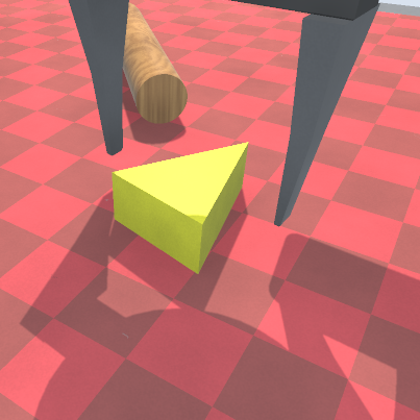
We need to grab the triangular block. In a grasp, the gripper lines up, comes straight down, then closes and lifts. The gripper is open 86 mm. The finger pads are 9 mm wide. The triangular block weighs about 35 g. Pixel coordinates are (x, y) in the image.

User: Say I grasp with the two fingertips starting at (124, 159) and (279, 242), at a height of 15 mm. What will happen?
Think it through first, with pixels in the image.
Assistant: Way in: clear.
The fingers overlap it by 10 mm from their tips.
Width at the pads: 35 mm
Once gripped, the pads press on it about 20° from head-on.
Weight: about 35 g
Center of mass: (187, 200), 1 mm horizontally from the middle of where it's gripped
The pads can hold that.
Answer: It's held firmly, and lifts cleanly.
